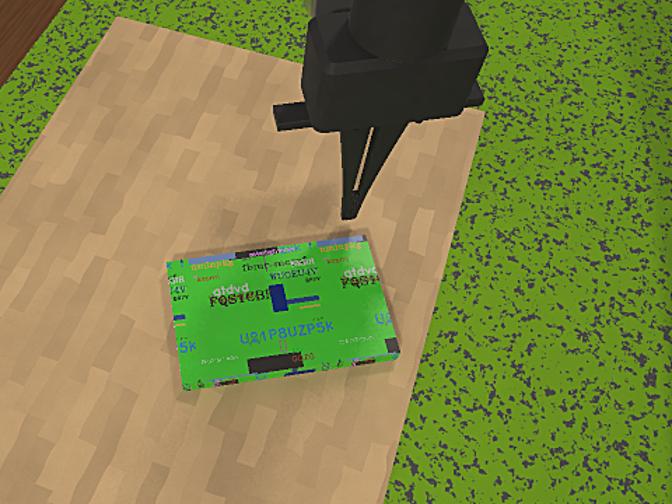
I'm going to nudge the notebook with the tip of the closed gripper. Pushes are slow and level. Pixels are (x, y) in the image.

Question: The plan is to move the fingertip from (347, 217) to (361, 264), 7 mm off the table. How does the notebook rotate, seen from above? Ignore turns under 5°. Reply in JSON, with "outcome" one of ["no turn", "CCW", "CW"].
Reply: {"outcome": "CW"}
